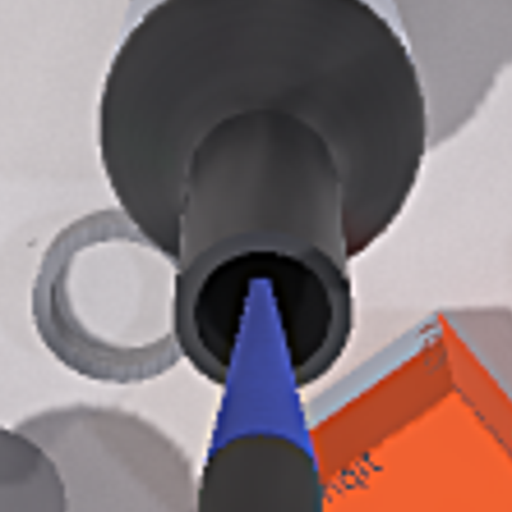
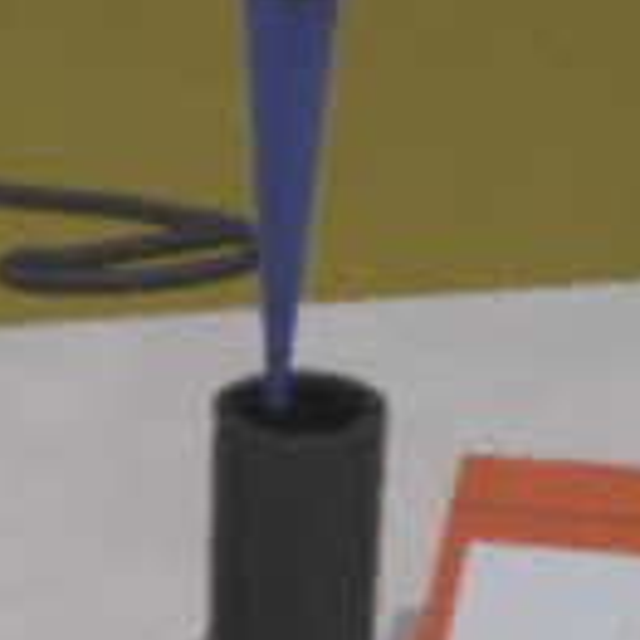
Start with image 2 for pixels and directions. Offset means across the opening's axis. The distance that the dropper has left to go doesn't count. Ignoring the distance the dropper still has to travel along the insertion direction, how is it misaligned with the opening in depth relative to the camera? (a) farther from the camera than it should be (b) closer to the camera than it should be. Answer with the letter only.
b

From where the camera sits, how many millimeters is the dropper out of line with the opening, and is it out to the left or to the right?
3 mm, to the left

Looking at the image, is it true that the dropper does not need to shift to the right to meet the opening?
No
